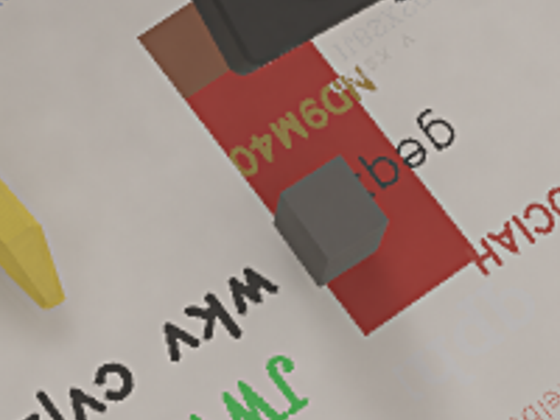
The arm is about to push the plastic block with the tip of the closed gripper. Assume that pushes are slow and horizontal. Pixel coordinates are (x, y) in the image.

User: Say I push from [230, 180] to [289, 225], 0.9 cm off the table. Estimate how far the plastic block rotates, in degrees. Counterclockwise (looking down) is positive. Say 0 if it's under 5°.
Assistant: 8
